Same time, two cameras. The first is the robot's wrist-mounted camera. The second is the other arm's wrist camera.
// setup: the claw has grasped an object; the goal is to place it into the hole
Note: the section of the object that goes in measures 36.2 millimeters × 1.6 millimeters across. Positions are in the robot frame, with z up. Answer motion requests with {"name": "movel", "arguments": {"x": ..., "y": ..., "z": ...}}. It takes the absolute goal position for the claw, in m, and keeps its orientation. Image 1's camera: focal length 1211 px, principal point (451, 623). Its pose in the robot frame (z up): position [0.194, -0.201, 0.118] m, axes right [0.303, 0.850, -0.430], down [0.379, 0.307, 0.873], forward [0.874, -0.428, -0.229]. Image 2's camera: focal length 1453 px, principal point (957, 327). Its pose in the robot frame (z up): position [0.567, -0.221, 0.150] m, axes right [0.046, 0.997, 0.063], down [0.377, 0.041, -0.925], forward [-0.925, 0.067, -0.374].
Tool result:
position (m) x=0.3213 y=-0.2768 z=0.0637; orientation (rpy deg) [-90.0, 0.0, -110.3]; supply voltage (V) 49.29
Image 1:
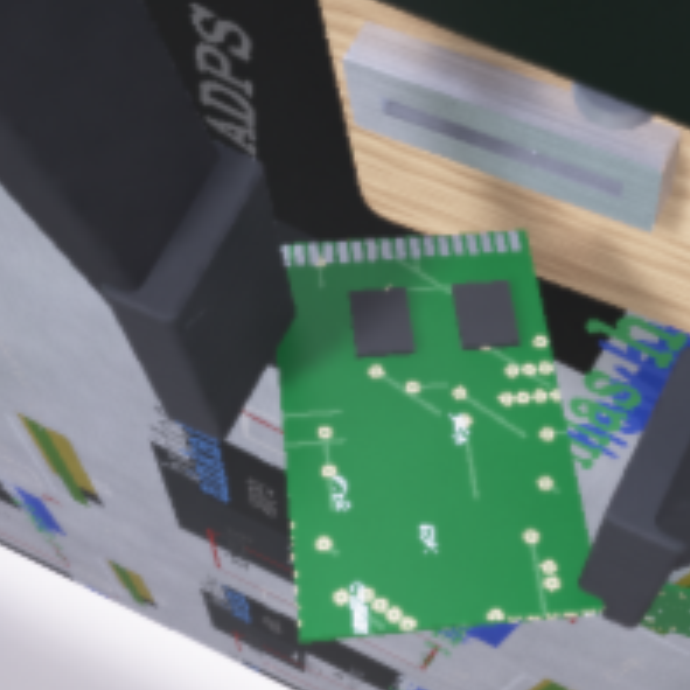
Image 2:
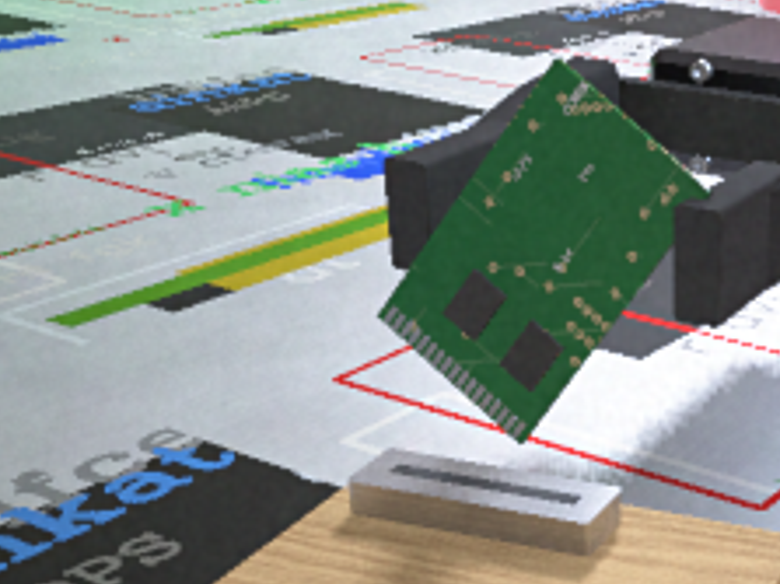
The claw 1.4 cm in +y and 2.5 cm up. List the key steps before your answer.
Now at x=0.3213 y=-0.2768 z=0.0637
Move by x=0.0000 y=0.0140 z=0.0250
x: 0.3213 + 0.0000 = 0.3213
y: -0.2768 + 0.0140 = -0.2628
z: 0.0637 + 0.0250 = 0.0887
Answer: {"name": "movel", "arguments": {"x": 0.3213, "y": -0.2628, "z": 0.0887}}
